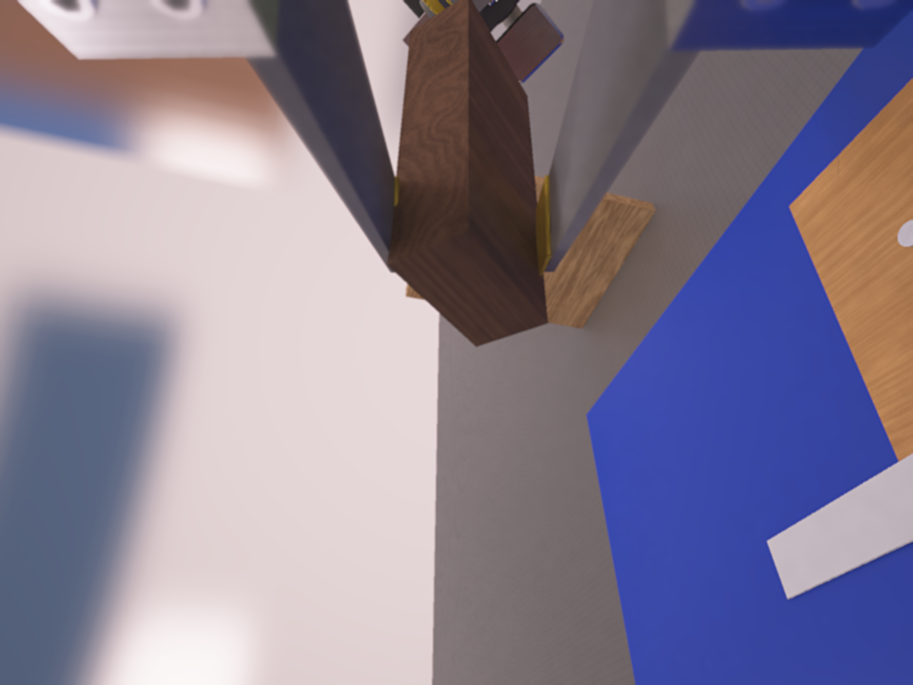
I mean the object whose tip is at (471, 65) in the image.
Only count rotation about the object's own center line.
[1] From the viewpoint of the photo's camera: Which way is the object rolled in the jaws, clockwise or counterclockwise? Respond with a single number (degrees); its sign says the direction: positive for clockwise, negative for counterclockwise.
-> -31

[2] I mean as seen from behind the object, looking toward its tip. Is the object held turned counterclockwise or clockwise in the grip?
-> Counterclockwise
